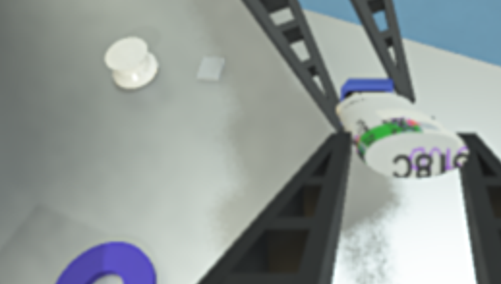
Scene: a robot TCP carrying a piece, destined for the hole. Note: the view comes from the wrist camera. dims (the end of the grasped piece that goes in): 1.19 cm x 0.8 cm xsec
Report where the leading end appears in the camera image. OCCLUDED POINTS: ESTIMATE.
[372, 106]
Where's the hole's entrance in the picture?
[366, 105]
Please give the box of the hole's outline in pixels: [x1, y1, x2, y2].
[344, 90, 388, 120]
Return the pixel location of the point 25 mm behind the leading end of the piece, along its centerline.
[385, 120]
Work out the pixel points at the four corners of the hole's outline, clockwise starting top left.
[344, 90], [388, 90], [388, 120], [344, 120]
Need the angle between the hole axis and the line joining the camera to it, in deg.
9°
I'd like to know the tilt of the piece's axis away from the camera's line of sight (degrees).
11°
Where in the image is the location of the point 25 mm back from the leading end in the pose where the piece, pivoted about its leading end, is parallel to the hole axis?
[367, 121]
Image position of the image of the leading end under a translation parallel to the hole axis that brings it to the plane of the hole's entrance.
[372, 105]
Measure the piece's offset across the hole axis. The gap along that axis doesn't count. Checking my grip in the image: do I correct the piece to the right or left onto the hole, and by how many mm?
Left, 2 mm
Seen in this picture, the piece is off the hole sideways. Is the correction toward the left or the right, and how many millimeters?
Toward the left, 2 mm
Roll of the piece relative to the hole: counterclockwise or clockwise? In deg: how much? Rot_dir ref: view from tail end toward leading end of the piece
Clockwise, 1°
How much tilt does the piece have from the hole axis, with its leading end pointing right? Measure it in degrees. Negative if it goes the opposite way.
-10
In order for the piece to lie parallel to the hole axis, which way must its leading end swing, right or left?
Right
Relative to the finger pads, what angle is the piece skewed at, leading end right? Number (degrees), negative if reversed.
-10
